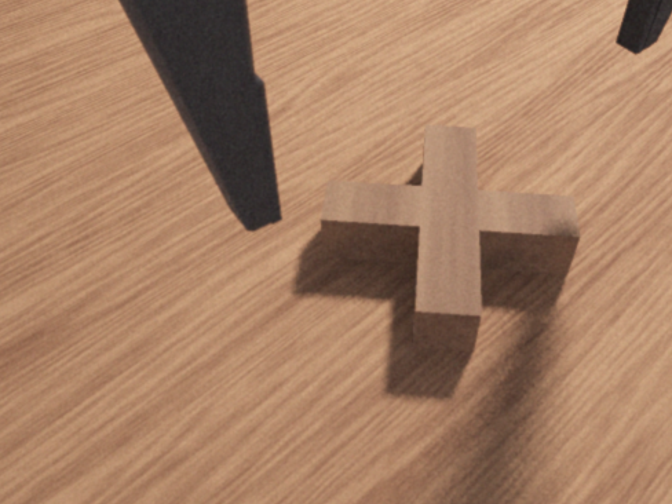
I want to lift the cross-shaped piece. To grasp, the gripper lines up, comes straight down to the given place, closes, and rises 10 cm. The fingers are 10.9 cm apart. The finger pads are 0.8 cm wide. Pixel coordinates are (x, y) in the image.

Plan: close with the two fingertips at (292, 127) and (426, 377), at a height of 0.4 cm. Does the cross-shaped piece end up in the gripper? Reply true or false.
false
